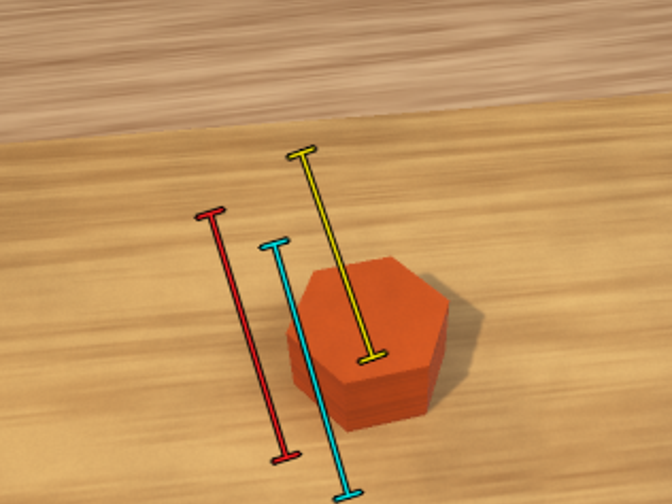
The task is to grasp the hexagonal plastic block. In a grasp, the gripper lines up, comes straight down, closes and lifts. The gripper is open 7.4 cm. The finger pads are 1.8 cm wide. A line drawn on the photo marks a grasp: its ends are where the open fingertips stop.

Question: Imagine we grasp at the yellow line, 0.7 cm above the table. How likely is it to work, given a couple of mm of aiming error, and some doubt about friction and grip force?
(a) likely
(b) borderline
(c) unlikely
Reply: c
